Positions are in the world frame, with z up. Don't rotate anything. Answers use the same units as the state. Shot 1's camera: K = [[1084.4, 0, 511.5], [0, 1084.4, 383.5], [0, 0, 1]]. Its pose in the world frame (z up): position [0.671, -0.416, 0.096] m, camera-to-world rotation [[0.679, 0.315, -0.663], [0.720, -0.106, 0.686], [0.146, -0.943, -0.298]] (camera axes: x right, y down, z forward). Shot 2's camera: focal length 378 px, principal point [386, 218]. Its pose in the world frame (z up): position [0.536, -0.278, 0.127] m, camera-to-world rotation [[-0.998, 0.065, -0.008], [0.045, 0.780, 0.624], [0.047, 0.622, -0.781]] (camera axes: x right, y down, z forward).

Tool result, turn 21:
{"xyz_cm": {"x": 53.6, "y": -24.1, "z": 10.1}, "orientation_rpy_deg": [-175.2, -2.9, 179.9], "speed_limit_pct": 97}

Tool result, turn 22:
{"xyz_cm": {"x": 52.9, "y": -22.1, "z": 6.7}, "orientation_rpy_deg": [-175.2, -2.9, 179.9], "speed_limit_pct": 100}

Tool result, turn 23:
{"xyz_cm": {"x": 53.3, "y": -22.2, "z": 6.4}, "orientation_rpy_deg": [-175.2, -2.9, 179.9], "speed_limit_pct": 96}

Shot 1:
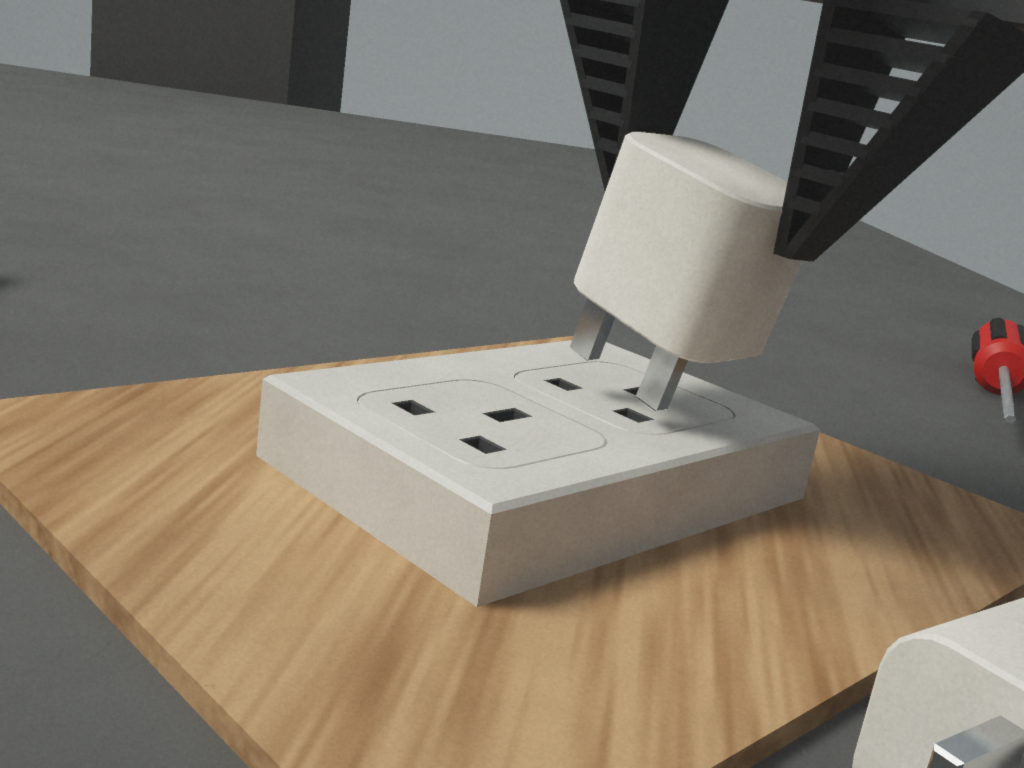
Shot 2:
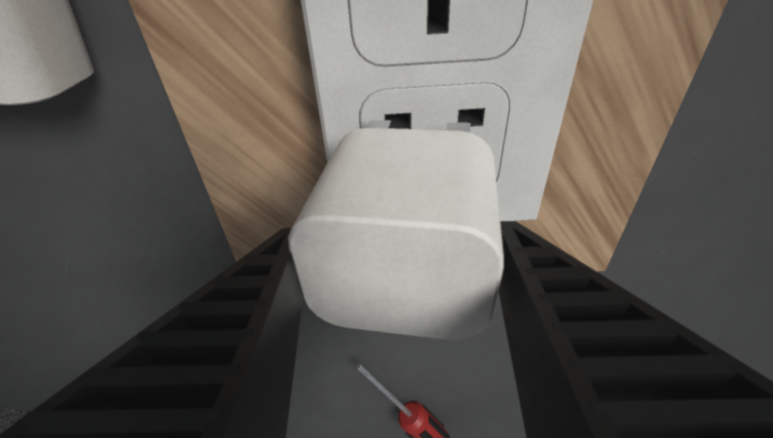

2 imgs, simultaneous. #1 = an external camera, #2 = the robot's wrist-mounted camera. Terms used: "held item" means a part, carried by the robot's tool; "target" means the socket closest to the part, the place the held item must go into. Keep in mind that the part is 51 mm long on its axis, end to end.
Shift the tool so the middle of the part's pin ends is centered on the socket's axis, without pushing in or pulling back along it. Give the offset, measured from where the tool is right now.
{"x": -0.6, "y": 0.1, "z": 0.0}
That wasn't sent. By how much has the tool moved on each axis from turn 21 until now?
{"x": -0.3, "y": 1.9, "z": -3.7}
